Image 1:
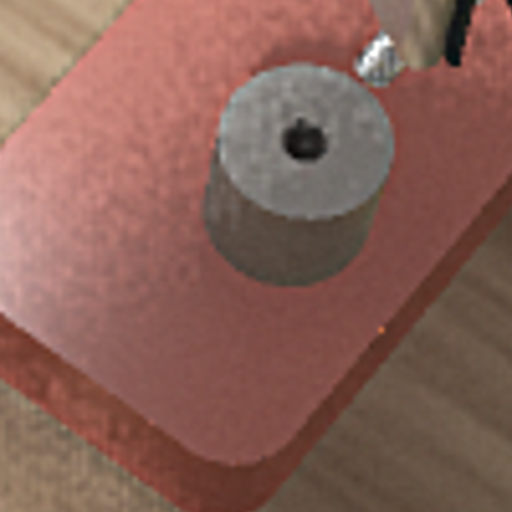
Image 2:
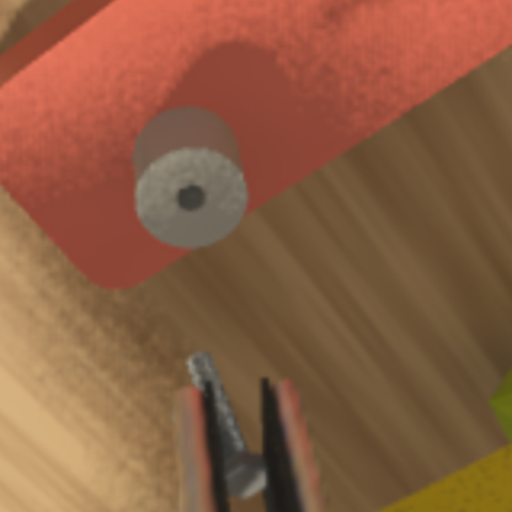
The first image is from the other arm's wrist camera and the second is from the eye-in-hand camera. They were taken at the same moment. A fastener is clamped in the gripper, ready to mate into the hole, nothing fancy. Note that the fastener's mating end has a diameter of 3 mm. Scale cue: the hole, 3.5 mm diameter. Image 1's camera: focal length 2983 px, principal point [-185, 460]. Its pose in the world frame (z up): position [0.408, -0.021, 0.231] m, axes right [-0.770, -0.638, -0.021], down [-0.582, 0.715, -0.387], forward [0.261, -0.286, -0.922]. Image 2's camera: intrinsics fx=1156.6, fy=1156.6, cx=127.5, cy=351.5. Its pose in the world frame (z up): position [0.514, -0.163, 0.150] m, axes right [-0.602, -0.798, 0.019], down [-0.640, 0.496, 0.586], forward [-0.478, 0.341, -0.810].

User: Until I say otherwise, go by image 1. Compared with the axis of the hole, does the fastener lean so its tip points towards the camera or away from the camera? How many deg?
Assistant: Unclear from this view: somewhere between 26 deg towards and 7 deg away. I'd look again from closer, or from another side.
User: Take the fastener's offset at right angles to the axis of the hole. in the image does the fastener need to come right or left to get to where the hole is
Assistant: left
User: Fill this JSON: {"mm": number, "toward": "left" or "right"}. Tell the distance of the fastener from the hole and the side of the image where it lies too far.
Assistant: {"mm": 3.5, "toward": "right"}
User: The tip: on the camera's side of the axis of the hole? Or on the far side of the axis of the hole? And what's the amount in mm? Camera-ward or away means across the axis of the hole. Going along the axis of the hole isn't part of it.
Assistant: 6.5 mm to the camera's side
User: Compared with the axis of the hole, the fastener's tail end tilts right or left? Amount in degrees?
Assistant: Can't tell exactly from this view: somewhere between 7 deg right and 38 deg right. A closer look or another angle would help.
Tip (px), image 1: [375, 69]
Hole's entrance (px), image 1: [305, 140]
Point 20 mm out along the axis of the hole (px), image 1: [341, 6]
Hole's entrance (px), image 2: [191, 199]
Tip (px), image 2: [199, 360]
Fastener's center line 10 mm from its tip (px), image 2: [224, 426]
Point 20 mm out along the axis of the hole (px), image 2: [203, 287]
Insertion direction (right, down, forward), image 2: [-0.02, -0.59, 0.81]
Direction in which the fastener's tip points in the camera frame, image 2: [-0.21, -0.68, 0.71]
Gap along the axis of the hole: 23.4 mm
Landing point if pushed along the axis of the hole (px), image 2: [186, 250]
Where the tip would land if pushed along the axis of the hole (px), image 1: [329, 222]
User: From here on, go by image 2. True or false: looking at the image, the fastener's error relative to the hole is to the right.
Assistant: False
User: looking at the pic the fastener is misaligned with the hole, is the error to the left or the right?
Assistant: to the left
